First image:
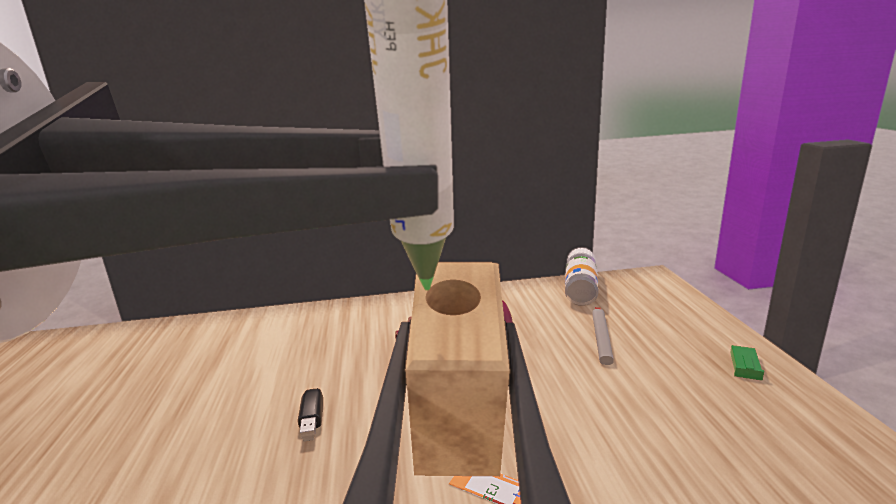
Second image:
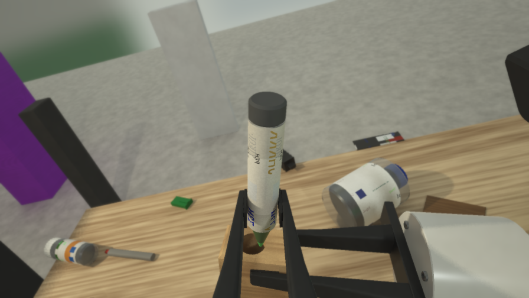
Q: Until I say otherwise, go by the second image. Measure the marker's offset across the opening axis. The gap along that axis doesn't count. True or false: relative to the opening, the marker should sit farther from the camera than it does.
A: True

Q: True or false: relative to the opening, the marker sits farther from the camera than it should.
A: False

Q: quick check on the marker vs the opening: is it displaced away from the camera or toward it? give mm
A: toward the camera, 7.6 mm

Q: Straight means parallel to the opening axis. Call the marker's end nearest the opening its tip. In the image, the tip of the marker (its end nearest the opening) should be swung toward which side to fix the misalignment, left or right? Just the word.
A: right

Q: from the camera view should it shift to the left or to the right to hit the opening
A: to the left

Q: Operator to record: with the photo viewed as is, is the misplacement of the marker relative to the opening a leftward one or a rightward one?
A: Rightward

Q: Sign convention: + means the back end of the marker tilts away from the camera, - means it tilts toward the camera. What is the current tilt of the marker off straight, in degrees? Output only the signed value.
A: -2
